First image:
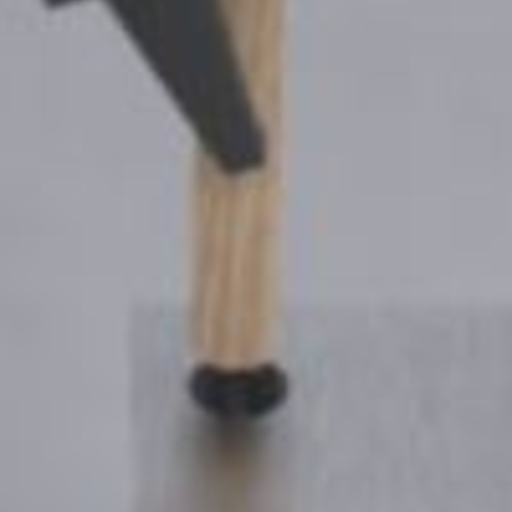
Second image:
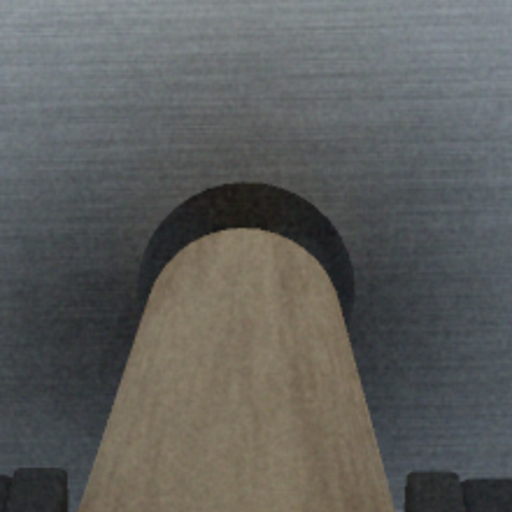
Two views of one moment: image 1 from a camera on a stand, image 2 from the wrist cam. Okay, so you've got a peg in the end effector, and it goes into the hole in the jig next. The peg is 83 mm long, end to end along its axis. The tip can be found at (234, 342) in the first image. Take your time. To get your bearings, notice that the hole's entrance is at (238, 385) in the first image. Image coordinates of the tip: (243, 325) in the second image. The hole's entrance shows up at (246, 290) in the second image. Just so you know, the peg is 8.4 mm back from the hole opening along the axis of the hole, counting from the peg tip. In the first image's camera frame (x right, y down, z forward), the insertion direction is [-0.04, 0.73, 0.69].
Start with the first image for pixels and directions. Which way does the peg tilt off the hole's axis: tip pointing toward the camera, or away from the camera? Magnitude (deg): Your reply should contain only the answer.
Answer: 0°
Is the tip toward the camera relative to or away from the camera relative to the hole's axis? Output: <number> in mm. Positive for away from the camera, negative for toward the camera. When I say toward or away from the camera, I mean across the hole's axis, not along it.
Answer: 0.2
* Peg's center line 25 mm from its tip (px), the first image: (237, 210)
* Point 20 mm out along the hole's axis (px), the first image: (240, 282)
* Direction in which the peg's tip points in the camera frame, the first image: [-0.04, 0.73, 0.68]
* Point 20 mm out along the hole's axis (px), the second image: (246, 356)
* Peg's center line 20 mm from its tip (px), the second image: (241, 407)
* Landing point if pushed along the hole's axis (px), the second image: (243, 300)
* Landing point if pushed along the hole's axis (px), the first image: (233, 384)
